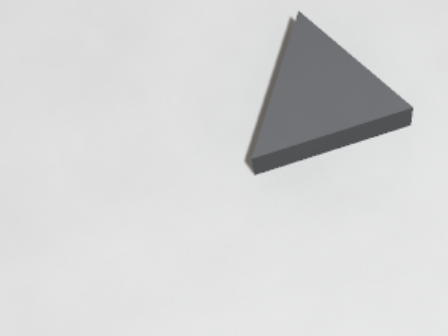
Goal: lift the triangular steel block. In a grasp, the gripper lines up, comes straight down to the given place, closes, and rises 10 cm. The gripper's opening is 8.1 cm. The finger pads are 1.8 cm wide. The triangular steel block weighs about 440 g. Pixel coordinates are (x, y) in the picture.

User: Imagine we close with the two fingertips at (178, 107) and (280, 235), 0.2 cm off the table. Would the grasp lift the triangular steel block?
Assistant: No
